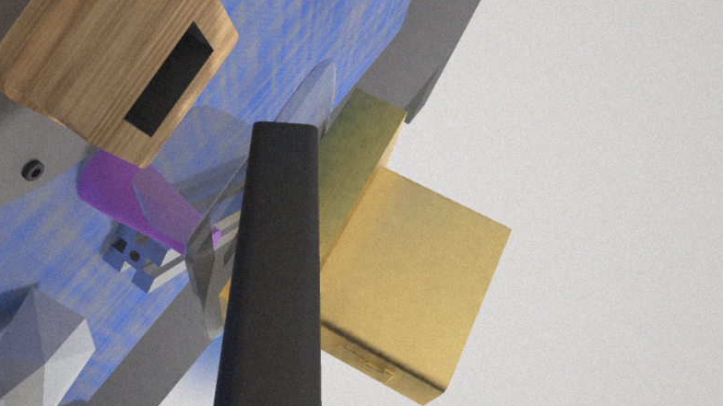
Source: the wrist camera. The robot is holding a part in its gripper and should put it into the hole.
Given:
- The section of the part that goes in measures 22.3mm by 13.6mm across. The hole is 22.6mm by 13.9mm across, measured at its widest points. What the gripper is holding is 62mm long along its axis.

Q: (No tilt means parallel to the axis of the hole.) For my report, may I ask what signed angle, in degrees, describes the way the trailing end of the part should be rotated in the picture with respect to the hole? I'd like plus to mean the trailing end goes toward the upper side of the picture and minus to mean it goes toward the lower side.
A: -8°
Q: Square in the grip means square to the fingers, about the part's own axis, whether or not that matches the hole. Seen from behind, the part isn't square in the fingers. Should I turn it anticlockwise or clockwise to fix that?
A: anticlockwise
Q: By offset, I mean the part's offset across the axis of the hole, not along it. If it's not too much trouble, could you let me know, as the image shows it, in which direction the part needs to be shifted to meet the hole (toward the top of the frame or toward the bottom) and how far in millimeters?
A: Toward the top of the frame, 12.7 mm
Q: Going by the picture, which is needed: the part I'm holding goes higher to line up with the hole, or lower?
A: higher
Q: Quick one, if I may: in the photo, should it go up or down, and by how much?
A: Up, 12.7 mm
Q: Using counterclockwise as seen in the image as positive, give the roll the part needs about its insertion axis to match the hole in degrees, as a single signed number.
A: 25
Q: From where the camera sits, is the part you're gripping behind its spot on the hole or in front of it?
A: In front
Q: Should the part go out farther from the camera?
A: Yes
